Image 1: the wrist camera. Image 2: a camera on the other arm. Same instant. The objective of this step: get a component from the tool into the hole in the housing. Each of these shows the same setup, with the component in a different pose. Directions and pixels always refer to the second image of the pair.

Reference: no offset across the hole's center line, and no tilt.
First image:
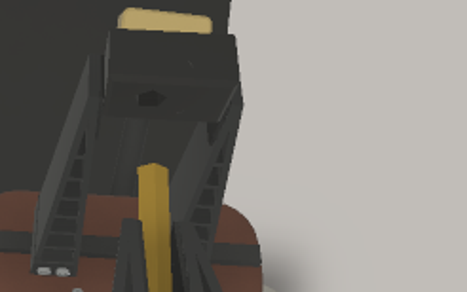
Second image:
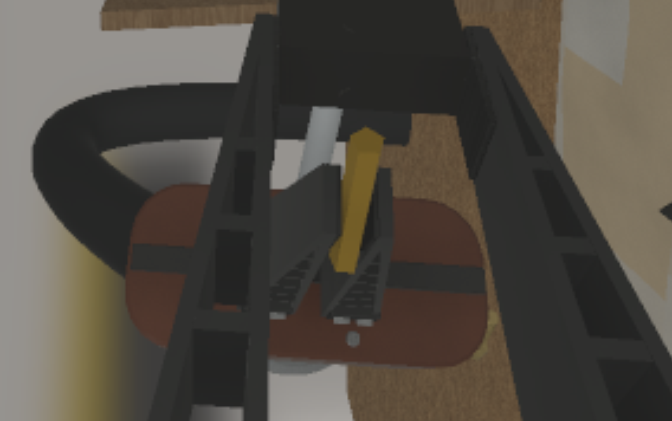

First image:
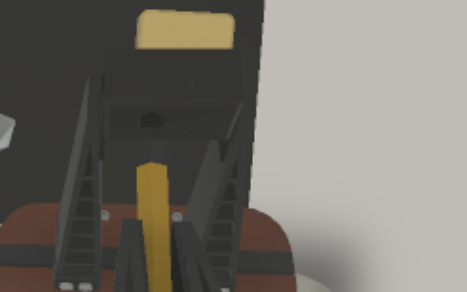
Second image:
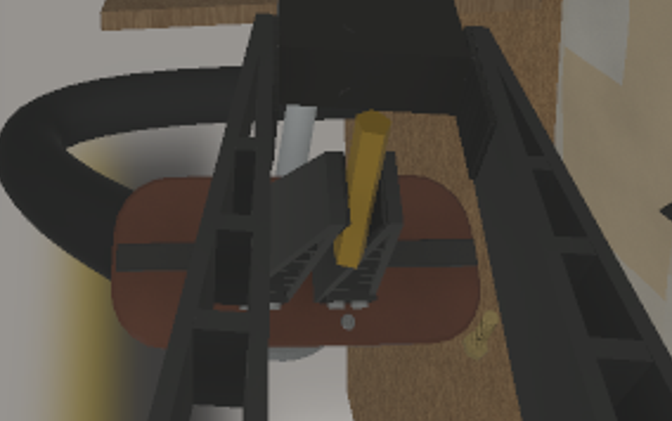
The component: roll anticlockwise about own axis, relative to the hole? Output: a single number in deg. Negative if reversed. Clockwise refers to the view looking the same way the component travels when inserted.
8.6

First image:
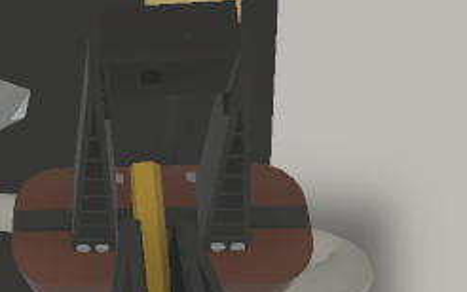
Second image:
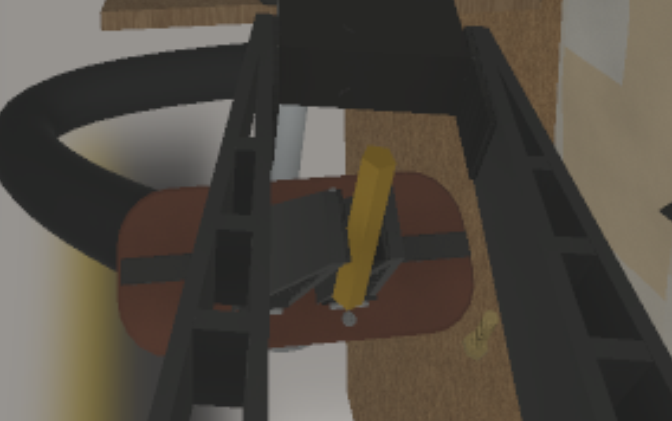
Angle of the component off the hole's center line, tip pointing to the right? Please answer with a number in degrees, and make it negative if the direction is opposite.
0.4

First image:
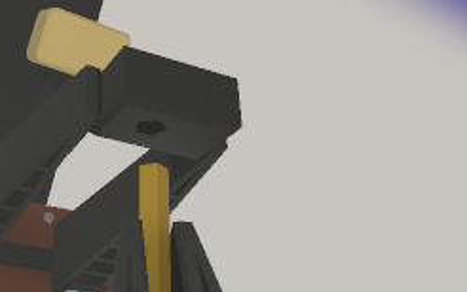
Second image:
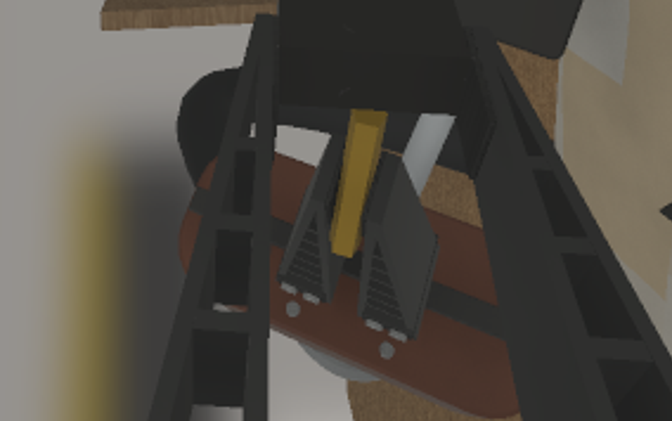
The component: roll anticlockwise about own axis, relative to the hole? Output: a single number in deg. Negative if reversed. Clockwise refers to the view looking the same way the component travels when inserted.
13.3
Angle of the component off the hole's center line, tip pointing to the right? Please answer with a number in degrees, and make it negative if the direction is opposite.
0.0

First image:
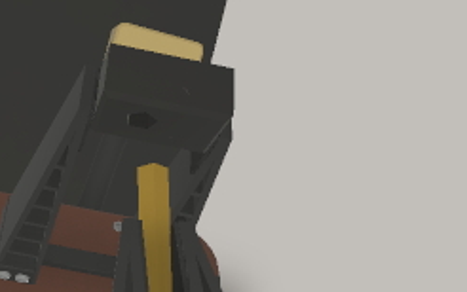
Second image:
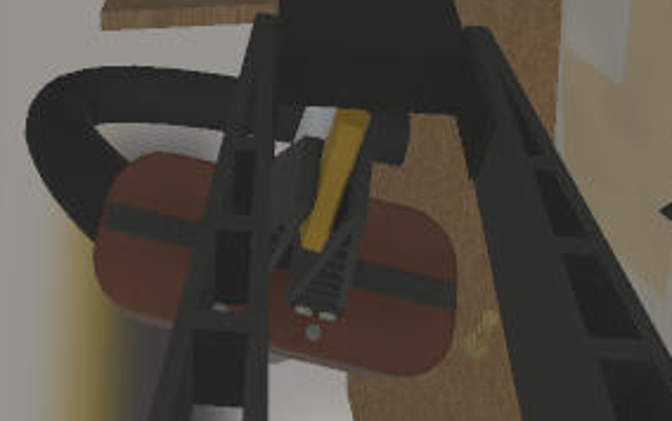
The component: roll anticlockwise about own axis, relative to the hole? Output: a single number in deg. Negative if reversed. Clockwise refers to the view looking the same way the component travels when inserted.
10.9
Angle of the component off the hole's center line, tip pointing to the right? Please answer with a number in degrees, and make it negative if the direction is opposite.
5.6

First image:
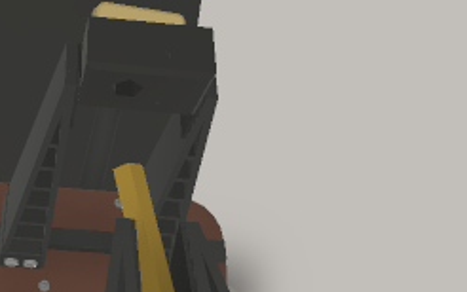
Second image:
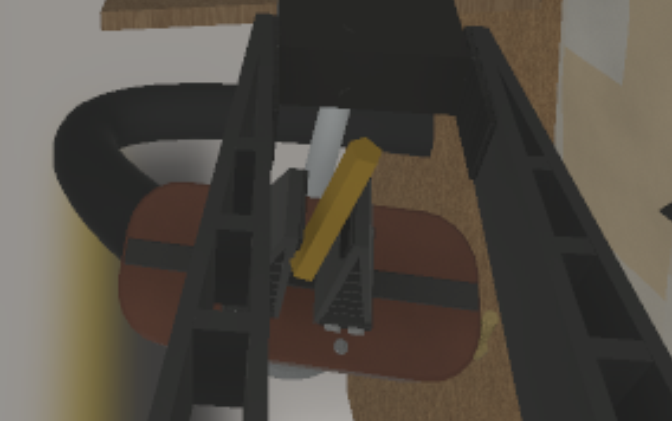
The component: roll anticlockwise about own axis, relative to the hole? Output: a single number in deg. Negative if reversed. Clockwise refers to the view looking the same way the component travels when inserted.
3.8
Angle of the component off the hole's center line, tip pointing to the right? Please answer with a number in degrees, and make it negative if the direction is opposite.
12.2
